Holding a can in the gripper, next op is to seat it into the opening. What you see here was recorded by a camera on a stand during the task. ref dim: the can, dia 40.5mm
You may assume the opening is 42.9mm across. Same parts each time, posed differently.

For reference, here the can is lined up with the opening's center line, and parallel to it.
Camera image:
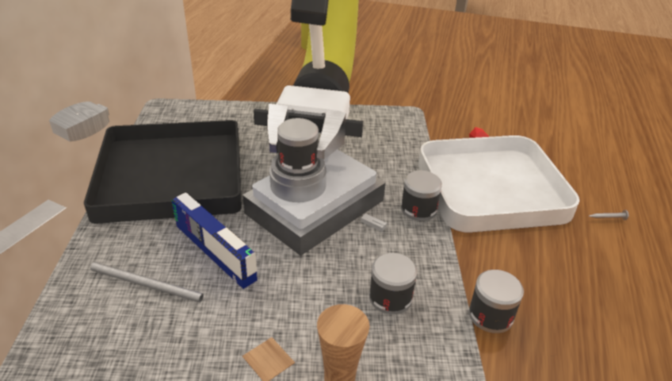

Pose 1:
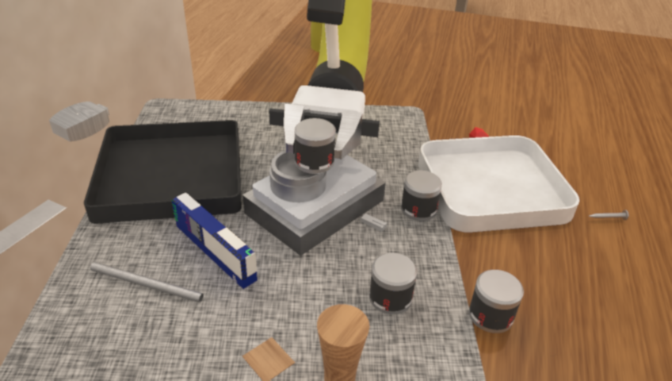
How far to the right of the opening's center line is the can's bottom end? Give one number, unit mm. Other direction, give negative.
+16.9
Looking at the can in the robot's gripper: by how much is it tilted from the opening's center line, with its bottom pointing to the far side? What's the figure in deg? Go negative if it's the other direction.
-1
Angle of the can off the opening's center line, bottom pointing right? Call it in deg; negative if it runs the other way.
0
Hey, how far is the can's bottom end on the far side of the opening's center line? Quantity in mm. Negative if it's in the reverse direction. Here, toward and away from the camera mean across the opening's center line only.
-3.6
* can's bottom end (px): (314, 163)

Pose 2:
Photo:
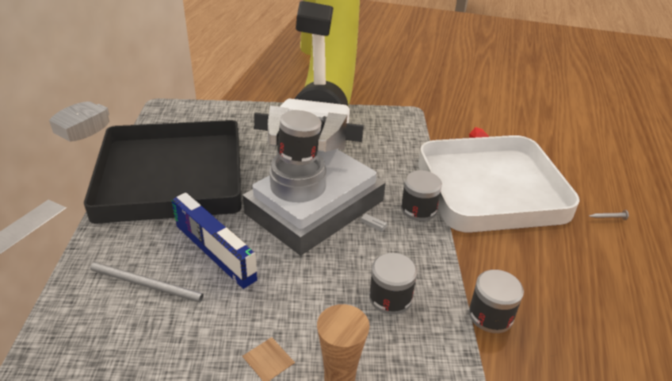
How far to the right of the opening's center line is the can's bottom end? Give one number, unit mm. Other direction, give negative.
-1.3
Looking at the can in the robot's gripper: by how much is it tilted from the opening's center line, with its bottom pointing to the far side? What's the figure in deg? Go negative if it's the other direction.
-3
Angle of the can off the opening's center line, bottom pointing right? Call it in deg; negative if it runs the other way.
-6
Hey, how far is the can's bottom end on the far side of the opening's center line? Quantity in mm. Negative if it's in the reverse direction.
-2.1
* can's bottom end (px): (296, 155)
